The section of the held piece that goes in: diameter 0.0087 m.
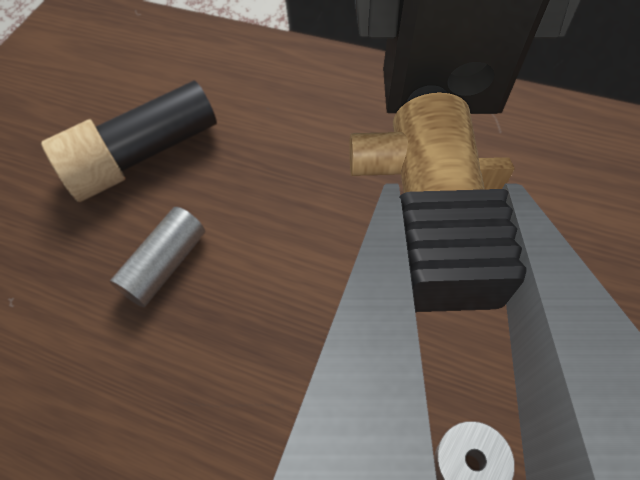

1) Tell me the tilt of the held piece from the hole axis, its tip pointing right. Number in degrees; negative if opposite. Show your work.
Tip at [427, 99]
30 mm back along its center line: [449, 223]
If it were straight, that would be at [443, 223]
The difference has a component of 5.5 px right
At about 5.64 px/mm, that's 5.5 / 5.64 = 1.0 mm
Its back end leans asin(1.0 / 30) = 2° that way, so its tip points left
Answer: -2

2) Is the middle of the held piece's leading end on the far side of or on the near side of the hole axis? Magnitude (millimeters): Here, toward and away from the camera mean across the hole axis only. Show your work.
Tip at [427, 99], hole at [470, 79]
Gap along the axis ≈ 0.3 mm
Pushed straight in, it lands at [427, 98]
Its miss has a component of 9.6 px to the far side
Scale that way ≈ 3.43 px/mm
Offset = 9.6 / 3.43 = 2.8 mm
Answer: 2.8 mm to the far side

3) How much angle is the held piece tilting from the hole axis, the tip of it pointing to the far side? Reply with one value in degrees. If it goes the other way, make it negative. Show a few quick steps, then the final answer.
If it were straight, the held piece would be seen about 47° from end-on
It's seen about 48° from end-on
Its back end leans 48 - 47 = 1° to the far side, so its tip points to the near side
Answer: -1
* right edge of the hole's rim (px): [494, 74]
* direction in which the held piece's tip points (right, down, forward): [-0.04, -0.88, 0.48]
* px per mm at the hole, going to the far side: 3.6
